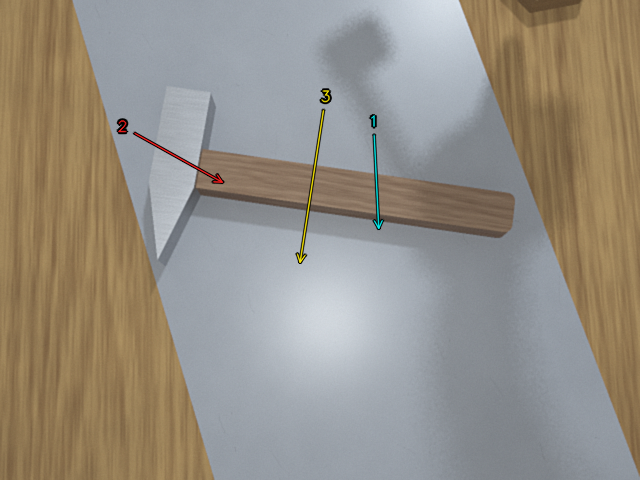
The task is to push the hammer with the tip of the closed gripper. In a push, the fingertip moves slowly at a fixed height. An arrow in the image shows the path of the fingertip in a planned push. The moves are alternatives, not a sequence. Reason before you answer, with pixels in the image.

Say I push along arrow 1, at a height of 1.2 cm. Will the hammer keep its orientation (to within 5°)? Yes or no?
Center of mass: (198, 165)
Path: (374, 134) to (378, 228)
Looking along the push, its line passes 11.8 cm left of the center of mass.
Pushing on the left turns it clockwise.
Answer: No

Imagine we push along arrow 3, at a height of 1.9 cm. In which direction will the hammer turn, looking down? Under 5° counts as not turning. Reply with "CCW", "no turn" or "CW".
Center of mass: (198, 165)
Path: (323, 110) to (300, 262)
Looking along the push, its line passes 7.7 cm left of the center of mass.
Pushing on the left turns it clockwise.
Answer: CW
